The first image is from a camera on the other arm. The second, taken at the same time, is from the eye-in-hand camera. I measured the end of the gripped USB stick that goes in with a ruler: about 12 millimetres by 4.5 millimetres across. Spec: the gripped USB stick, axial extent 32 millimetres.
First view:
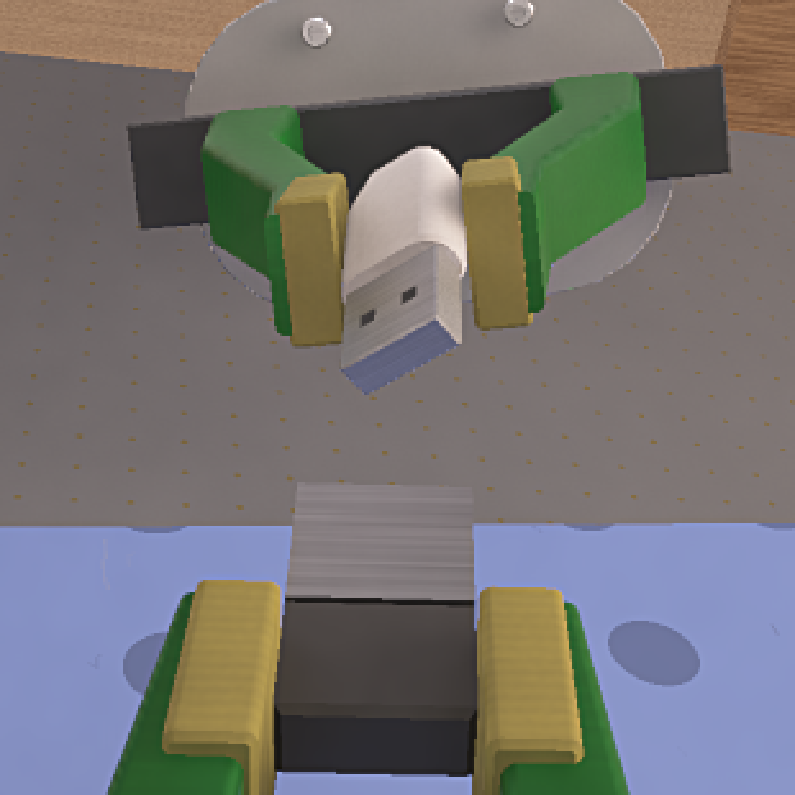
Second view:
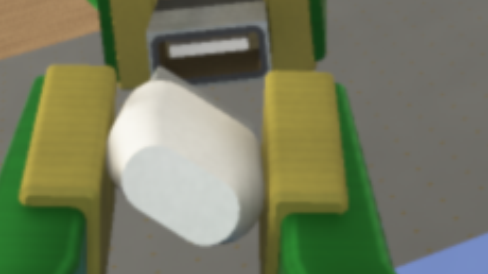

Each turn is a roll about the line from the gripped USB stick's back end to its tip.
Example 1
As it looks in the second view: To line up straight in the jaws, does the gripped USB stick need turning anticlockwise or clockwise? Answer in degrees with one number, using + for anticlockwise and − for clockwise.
30
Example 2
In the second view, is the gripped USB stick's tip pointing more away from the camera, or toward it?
Away
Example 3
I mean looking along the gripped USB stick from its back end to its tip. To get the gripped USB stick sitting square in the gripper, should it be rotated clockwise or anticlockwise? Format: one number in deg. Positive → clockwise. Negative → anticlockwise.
-30
